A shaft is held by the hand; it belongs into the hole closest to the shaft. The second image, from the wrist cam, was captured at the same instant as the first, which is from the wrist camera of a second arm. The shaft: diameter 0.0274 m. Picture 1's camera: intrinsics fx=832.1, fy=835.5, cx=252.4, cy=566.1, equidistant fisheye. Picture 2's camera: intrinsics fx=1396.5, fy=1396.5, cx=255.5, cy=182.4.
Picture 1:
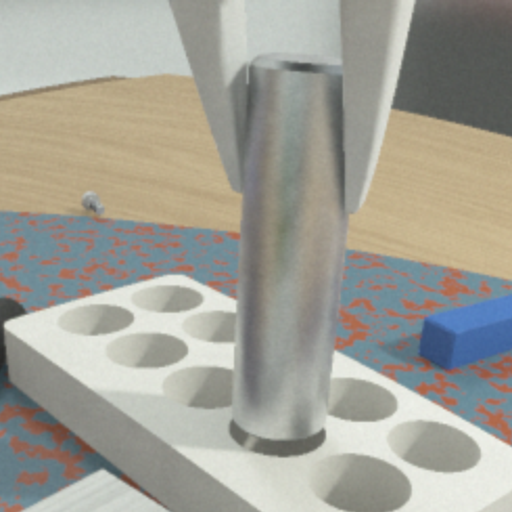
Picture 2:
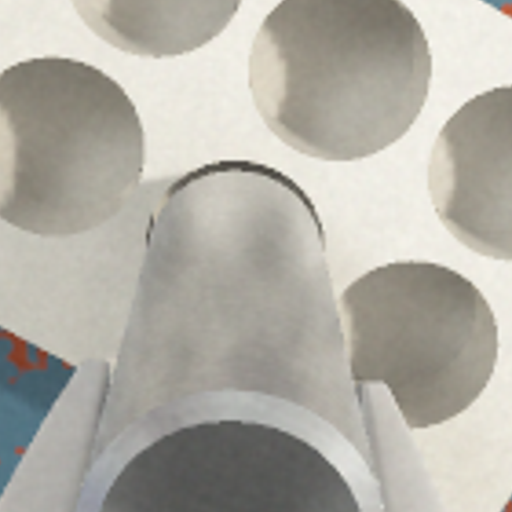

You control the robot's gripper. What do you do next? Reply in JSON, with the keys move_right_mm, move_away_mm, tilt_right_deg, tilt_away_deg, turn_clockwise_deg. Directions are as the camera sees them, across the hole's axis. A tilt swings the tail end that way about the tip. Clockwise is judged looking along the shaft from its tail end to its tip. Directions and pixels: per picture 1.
{"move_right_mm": 0.0, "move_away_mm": 0.0, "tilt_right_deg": 0, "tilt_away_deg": 0, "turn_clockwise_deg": 0}
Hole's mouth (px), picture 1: (277, 430)
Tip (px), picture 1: (278, 420)
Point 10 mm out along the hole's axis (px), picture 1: (280, 400)
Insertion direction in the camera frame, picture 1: [-0.06, 0.76, 0.65]
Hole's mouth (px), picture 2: (235, 248)
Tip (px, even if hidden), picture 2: (235, 253)
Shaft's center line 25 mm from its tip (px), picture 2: (234, 297)
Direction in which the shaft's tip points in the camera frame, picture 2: [-0.01, -0.20, 0.98]
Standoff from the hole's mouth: 3.1 mm
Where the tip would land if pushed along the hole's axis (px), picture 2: (235, 248)
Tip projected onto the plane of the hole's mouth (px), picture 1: (277, 430)
